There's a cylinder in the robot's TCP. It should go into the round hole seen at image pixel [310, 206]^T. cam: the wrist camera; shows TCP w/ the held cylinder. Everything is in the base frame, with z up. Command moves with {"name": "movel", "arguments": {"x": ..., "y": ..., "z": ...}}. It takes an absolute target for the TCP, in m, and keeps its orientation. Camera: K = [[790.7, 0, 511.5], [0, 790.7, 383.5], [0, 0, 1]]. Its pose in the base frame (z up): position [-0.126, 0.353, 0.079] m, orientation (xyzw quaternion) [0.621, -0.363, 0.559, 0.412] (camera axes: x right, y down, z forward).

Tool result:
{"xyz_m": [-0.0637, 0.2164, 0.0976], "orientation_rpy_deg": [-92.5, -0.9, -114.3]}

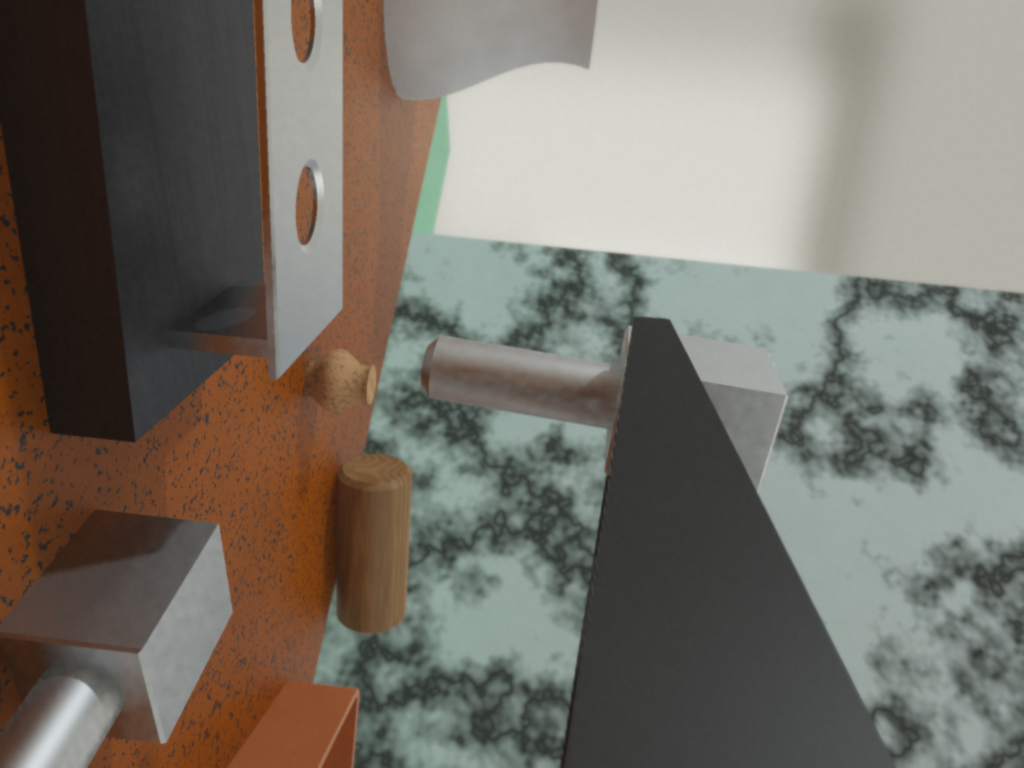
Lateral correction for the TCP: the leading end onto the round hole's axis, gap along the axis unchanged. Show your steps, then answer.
Now at [-0.0637, 0.2164, 0.0976]
Move by [0.0127, 0.0288, 0.0000]
x: -0.0637 + 0.0127 = -0.0510
y: 0.2164 + 0.0288 = 0.2452
z: 0.0976 + 0.0000 = 0.0976
Answer: {"name": "movel", "arguments": {"x": -0.0510, "y": 0.2452, "z": 0.0976}}
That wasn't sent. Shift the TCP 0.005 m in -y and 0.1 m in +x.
{"name": "movel", "arguments": {"x": 0.0363, "y": 0.2114, "z": 0.0976}}
